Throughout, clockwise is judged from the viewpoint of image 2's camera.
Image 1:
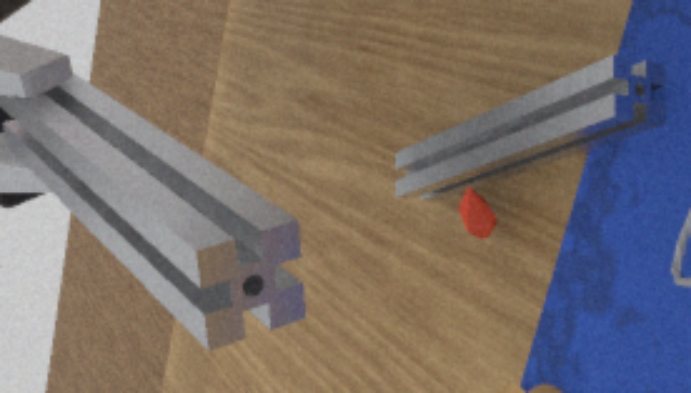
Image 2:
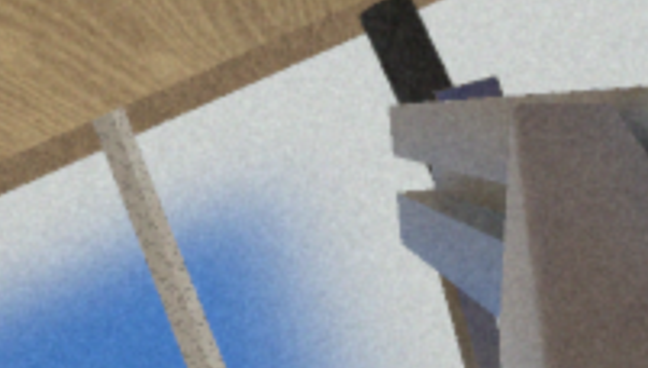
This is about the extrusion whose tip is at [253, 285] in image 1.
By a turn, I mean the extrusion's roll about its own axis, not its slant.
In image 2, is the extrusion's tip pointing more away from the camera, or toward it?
Away
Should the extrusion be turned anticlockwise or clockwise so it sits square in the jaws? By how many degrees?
4 degrees clockwise
